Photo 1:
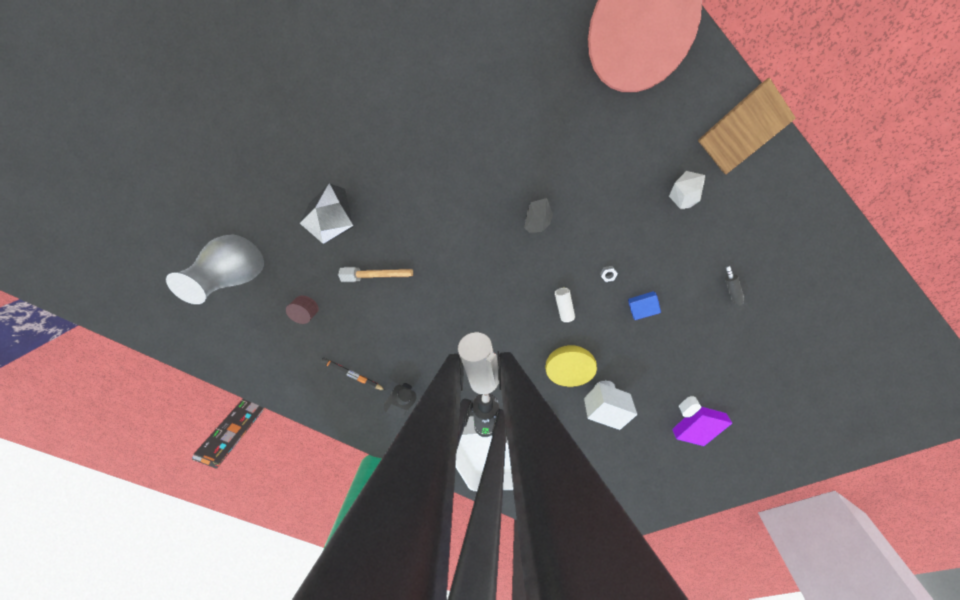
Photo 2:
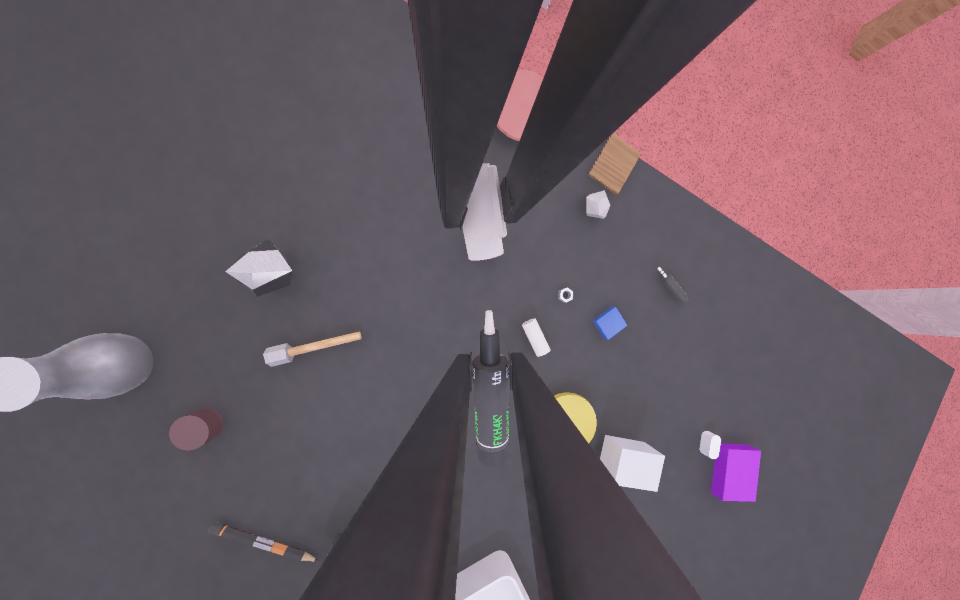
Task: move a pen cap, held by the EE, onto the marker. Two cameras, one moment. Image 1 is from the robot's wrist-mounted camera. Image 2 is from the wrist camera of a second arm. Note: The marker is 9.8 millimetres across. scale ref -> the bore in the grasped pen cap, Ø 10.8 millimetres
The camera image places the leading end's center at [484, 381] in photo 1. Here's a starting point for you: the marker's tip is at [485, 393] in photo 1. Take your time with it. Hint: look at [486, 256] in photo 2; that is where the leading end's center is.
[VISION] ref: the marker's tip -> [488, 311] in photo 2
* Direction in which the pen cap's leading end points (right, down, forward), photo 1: [0.11, 0.62, 0.77]
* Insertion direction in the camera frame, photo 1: [-0.01, 0.54, 0.84]
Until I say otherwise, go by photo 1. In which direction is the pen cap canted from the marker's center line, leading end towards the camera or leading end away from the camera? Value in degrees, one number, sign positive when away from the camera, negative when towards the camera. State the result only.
-6
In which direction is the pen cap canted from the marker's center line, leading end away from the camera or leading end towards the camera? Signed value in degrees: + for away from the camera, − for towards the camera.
-6
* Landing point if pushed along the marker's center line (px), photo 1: [484, 396]
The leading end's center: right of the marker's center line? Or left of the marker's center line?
Left
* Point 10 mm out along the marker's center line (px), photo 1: [485, 388]
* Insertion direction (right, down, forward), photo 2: [0.03, 0.92, 0.40]
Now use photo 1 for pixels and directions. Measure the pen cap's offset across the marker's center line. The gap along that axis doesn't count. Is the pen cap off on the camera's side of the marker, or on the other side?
the camera's side
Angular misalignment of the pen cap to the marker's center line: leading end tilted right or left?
Right
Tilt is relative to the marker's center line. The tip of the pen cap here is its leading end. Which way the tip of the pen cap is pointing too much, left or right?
It points too much to the right.
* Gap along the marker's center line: 25.9 mm
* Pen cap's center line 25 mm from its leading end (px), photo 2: [474, 192]
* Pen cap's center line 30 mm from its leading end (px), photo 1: [476, 351]
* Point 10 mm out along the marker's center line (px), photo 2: [488, 290]
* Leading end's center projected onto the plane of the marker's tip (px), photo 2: [488, 313]
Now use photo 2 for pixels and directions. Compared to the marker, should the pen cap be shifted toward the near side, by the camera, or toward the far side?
Toward the far side, 1.7 mm.
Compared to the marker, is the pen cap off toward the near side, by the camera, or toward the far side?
Toward the near side, 1.7 mm.
